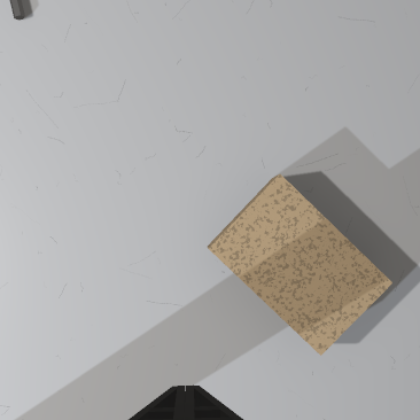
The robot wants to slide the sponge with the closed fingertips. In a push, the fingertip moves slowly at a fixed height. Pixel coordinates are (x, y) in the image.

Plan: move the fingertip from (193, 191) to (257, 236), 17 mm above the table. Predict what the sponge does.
It slides along with almost no turn.
